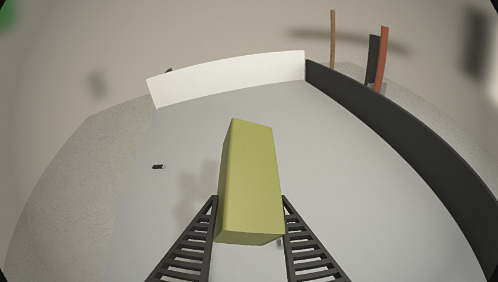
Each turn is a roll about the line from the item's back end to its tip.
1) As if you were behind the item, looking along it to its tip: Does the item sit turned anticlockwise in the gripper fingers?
no

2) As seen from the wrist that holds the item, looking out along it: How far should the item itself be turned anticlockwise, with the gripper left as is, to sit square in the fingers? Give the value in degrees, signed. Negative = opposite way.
18.7

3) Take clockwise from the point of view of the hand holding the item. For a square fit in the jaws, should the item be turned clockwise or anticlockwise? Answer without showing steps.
anticlockwise

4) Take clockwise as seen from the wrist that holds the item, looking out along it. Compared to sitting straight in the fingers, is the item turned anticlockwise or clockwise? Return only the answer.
clockwise
